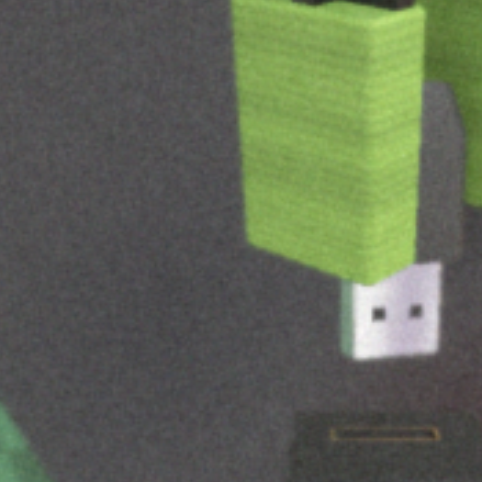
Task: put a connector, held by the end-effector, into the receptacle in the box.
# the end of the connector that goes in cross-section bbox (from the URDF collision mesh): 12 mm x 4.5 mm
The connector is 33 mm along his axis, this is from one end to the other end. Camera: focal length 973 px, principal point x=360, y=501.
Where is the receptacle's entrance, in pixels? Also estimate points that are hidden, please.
x=384, y=434

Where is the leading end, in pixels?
x=389, y=352

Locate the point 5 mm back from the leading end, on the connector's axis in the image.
x=390, y=315

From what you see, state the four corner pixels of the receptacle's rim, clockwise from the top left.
x=334, y=428, x=432, y=428, x=436, y=439, x=334, y=440

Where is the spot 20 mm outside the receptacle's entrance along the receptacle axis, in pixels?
x=386, y=270

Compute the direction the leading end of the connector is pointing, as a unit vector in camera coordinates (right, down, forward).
[-0.01, 0.93, 0.37]

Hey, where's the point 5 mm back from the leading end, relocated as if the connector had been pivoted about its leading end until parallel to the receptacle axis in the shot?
x=389, y=314

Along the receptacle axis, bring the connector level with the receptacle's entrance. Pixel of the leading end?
x=388, y=411

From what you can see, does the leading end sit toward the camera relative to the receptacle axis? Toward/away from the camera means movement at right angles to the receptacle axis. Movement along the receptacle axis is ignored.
No

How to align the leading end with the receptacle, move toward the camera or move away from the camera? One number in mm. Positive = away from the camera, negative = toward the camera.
-10.9

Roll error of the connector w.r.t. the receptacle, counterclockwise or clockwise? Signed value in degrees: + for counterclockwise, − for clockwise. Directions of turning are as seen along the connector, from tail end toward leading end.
22

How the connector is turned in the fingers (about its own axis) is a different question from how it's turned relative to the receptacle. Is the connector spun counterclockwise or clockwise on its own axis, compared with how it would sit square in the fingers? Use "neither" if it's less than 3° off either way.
Clockwise

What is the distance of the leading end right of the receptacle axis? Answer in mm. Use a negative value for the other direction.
0.5
